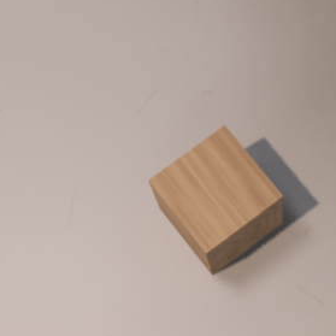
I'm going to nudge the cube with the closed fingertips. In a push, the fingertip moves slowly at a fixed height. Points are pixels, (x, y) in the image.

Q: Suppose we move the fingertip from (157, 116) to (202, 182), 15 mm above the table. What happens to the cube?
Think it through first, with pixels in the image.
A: In the image, it goes mostly down.
The center of mass is at (218, 202).
The push's line passes through the center of mass.
Pushing down, through the center of mass, slides it with almost no turn.
Answer: It slides along with almost no turn.
